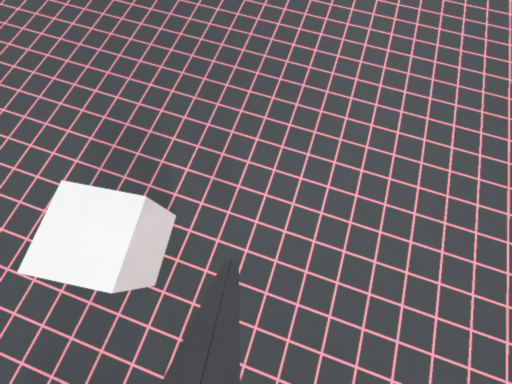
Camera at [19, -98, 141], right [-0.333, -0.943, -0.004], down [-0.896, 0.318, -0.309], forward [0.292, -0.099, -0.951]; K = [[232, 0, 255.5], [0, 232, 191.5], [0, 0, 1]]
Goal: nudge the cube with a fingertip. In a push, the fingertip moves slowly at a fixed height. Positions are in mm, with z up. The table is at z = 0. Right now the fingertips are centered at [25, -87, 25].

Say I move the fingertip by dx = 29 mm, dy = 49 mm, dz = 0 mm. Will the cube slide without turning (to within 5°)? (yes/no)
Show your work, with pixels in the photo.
The push goes from [232, 262] to [118, 239].
In the photo, it goes mostly left.
The center of mass is at [112, 238]. Projected to the push's height, it's at [107, 237].
The push's line passes through the center of mass.
Pushing left, through the center of mass, slides it with almost no turn.
Answer: yes

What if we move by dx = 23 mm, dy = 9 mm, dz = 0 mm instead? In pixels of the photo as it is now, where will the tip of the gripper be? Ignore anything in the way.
[200, 224]

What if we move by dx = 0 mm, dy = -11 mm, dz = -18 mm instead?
[253, 256]

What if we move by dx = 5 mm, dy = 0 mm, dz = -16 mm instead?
[232, 253]

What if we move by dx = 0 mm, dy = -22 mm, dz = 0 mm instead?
[274, 246]
